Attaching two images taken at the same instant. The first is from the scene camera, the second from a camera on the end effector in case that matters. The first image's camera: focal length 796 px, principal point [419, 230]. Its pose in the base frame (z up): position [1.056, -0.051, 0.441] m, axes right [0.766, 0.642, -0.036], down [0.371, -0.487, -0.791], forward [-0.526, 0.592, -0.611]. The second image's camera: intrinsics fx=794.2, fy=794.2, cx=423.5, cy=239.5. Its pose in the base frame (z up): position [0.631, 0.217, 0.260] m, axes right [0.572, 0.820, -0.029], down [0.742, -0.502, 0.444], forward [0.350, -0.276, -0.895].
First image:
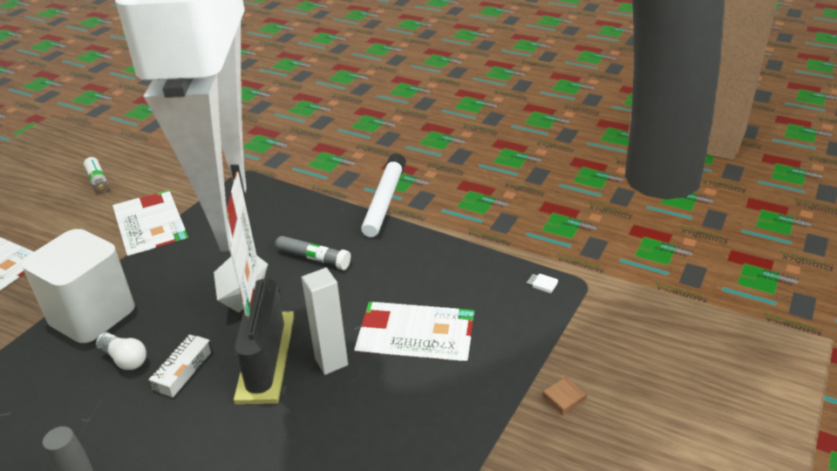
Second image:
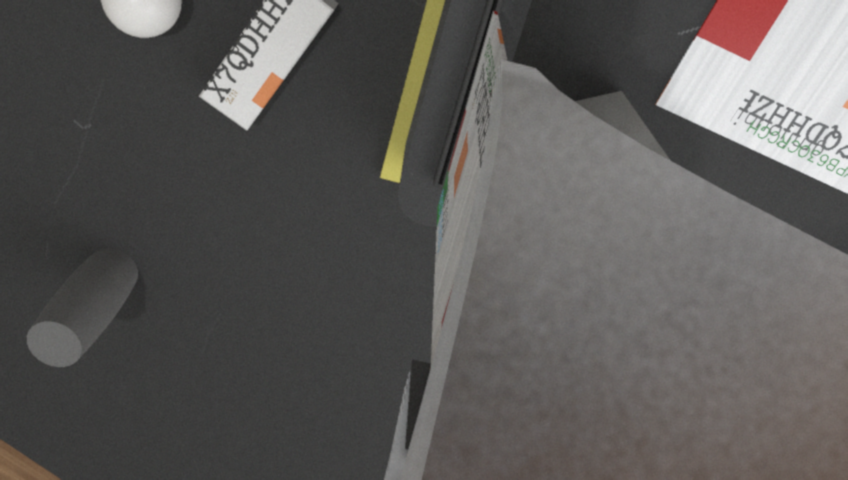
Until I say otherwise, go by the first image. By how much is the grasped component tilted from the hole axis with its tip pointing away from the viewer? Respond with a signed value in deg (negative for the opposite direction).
+2
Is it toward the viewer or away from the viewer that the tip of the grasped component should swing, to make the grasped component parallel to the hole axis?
Toward
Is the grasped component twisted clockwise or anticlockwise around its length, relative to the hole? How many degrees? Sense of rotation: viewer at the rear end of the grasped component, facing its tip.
Anticlockwise, 1°
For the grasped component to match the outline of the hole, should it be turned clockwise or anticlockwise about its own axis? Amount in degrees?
Clockwise, 1°
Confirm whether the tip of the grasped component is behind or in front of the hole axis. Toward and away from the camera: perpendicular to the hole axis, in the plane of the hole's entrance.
In front
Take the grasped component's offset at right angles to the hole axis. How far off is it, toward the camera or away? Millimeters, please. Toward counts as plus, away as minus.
+0.9 mm
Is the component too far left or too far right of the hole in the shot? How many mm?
Left, 0.7 mm
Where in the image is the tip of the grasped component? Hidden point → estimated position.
[253, 292]
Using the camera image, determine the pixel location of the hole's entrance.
[257, 306]
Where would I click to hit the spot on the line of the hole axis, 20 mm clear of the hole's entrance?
[252, 285]
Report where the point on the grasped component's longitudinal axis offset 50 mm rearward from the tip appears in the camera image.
[240, 238]
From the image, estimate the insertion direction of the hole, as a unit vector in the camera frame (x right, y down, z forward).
[0.04, 0.79, 0.61]
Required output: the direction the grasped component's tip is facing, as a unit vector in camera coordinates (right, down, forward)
[0.03, 0.77, 0.64]
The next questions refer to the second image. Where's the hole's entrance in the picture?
[467, 95]
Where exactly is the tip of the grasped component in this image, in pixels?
[465, 115]
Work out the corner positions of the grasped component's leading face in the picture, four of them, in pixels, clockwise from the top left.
[491, 16], [495, 17], [442, 203], [438, 202]
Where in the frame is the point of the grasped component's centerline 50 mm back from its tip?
[468, 201]
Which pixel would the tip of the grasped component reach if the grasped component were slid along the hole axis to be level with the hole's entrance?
[464, 98]
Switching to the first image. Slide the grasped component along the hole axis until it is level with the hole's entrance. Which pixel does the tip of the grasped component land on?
[256, 307]
